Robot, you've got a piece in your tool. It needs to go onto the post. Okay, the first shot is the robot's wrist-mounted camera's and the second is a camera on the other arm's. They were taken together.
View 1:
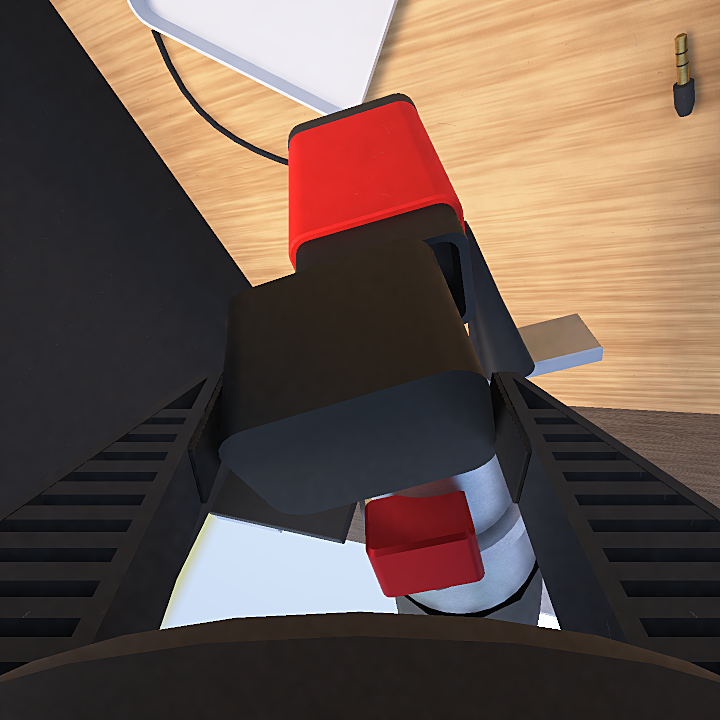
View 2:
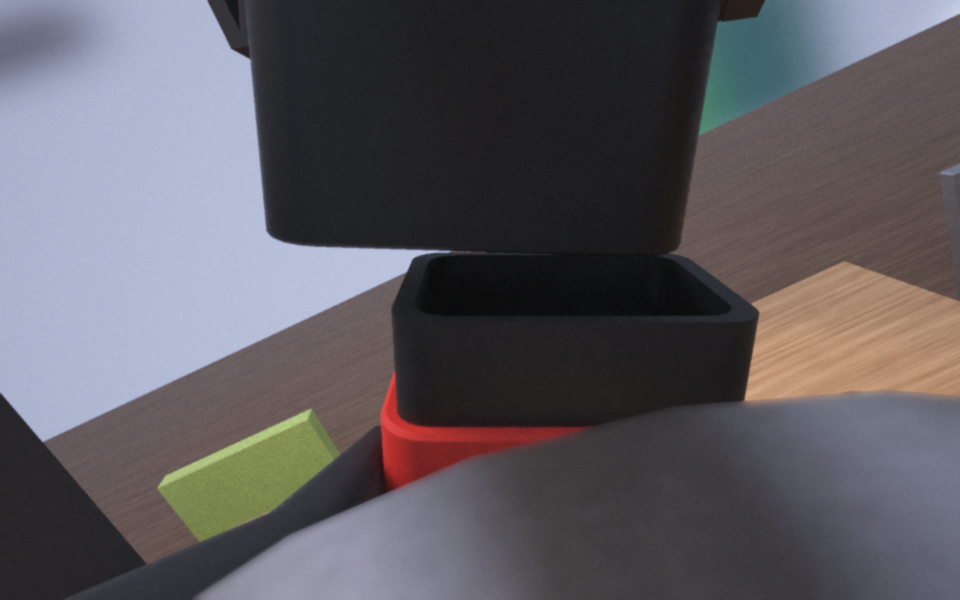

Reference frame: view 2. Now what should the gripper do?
Tilt the piece's back end 2° left, pivoting on its leading end. Shift the piece 10.9 mm right and 3.2 mm to the near side. Then slide it straight on.
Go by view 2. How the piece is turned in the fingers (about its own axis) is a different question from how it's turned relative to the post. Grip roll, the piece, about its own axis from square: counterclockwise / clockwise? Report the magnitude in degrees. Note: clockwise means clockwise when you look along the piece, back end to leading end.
Counterclockwise, 16°
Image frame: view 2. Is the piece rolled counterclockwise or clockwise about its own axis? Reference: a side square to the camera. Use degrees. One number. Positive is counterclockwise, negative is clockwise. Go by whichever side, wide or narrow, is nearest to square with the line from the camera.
+1
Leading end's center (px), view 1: [344, 321]
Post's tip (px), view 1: [390, 300]
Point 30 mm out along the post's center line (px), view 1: [413, 403]
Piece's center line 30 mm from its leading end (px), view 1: [365, 437]
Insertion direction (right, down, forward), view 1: [-0.10, -0.73, 0.67]
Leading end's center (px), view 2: [474, 216]
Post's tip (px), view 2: [561, 280]
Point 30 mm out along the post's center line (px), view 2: [574, 7]
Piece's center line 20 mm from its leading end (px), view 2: [480, 40]
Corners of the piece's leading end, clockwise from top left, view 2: [247, 245], [325, 187], [615, 197], [700, 259]
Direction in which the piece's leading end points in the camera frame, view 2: [-0.04, 0.94, 0.35]
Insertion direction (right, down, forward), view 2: [0.00, 0.95, 0.33]
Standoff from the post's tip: 7.2 mm
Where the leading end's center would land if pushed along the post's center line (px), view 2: [474, 271]
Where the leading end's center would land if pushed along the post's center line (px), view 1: [342, 300]
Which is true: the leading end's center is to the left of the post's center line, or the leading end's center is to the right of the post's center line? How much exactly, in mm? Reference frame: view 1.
Left, 11.0 mm
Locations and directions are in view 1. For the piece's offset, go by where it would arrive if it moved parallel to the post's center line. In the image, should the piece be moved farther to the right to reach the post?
Yes
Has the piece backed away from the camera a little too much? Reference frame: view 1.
No
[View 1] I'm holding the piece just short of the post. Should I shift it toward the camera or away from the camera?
I should shift it away from the camera.
